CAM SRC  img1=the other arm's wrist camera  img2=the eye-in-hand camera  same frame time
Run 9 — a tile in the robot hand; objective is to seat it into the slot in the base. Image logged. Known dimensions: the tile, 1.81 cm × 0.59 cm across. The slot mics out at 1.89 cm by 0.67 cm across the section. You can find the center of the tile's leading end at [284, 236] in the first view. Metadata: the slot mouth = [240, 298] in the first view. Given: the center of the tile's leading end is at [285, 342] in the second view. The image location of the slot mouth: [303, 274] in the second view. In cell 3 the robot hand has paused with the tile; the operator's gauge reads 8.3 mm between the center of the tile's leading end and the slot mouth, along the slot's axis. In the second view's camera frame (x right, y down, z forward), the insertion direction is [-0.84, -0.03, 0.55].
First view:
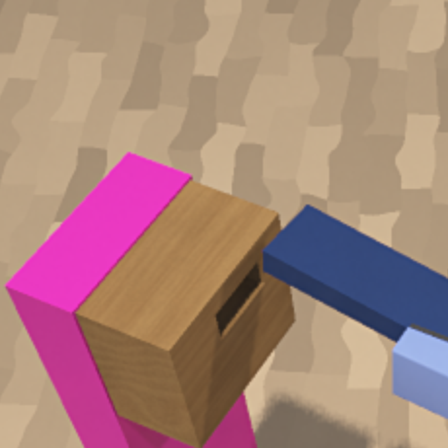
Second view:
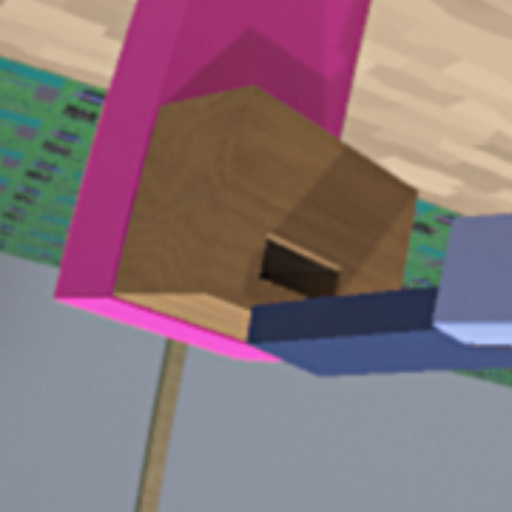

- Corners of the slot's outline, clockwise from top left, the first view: [259, 261], [263, 283], [222, 336], [216, 315]
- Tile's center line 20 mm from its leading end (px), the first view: [361, 277]
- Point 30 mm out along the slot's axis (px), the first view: [354, 343]
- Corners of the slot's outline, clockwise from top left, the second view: [269, 237], [342, 271], [335, 308], [261, 277]
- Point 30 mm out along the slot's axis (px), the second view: [453, 272]
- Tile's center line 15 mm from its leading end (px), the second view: [367, 336]
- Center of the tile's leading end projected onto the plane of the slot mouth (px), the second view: [247, 341]
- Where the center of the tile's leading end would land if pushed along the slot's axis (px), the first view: [252, 224]
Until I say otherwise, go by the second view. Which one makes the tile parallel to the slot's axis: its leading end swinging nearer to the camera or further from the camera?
Further
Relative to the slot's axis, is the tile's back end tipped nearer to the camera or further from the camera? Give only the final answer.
Further
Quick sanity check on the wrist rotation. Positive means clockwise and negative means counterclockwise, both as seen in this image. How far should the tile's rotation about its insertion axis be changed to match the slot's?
-3°
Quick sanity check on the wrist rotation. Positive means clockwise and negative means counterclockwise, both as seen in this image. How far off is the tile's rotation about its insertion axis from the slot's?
3°
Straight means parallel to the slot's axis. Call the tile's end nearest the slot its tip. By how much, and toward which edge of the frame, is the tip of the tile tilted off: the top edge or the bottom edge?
5° toward the bottom edge
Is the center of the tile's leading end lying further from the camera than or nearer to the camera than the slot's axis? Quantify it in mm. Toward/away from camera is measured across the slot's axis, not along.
12.8 mm nearer
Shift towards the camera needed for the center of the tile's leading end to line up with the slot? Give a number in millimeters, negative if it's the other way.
-12.8
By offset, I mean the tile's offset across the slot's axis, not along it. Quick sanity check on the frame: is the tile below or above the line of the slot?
Below
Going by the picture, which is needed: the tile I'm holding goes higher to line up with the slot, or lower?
higher
